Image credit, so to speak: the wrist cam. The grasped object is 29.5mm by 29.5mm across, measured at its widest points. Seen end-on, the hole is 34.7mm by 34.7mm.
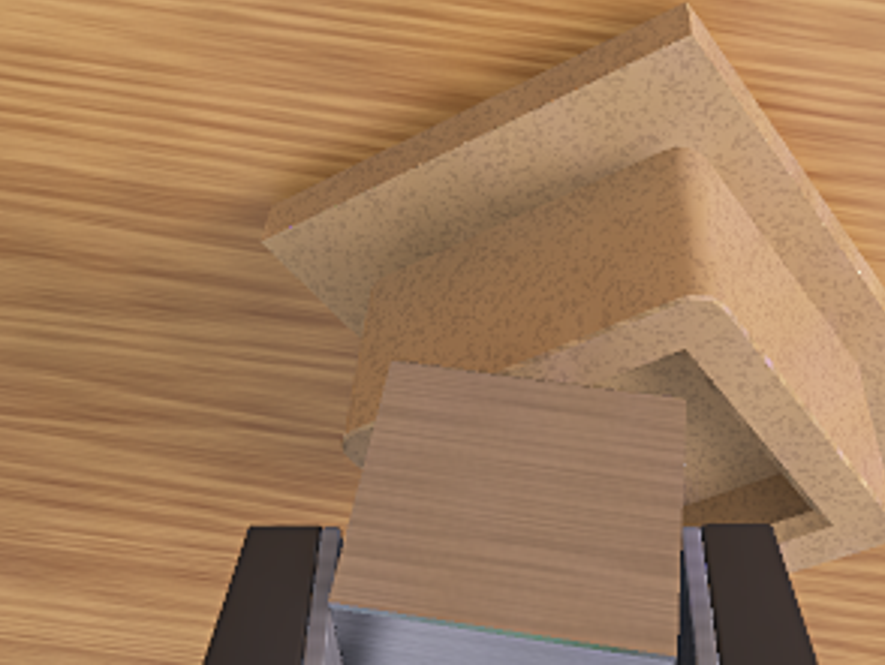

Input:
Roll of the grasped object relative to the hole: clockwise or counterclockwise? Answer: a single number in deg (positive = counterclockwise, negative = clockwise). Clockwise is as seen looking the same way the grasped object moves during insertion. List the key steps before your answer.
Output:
Across its leading end, its midline runs from (401, 436) to (674, 474)
Matched to the hole, that would run from (427, 477) to (656, 429)
So it's rolled about 34° clockwise
So: -34

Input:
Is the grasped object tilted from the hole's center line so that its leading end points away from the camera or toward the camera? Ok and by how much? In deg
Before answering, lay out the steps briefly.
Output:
If it were straight, the grasped object would be seen about 55° from end-on
It's seen about 62° from end-on
Its rear end leans 62 - 55 = 7° away from the camera, so its leading end points toward the camera
So: toward, 7 degrees

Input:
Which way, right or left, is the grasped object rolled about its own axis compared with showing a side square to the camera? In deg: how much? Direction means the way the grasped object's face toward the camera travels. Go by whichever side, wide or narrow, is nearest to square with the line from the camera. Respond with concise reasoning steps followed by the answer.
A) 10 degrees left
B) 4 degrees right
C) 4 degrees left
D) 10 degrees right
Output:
Across its leading end, its midline runs from (401, 436) to (674, 474)
Square to the camera, that would run from (400, 431) to (673, 478)
So it's rolled about 4° left
So: C

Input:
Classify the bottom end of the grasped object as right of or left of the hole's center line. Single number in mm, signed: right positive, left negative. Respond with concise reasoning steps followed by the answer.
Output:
Leading end at (535, 454), hole at (624, 491)
Gap along the axis ≈ 9.7 mm
Pushed straight in, it lands at (538, 378)
Its miss has a component of 84.9 px left
Scale that way ≈ 8.45 px/mm
Offset = 84.9 / 8.45 = 10.0 mm
So: -10.0

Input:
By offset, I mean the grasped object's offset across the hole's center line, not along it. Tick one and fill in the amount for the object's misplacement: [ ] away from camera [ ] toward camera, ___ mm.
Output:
Toward camera, 20.8 mm

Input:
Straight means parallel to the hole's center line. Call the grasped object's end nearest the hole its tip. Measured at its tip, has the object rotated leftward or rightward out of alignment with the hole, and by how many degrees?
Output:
Rightward, 6°

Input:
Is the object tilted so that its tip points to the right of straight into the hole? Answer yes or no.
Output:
yes
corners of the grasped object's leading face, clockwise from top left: (391, 358), (686, 396), (664, 541), (409, 504)
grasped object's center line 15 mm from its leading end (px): (515, 601)
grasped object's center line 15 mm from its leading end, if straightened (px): (531, 594)
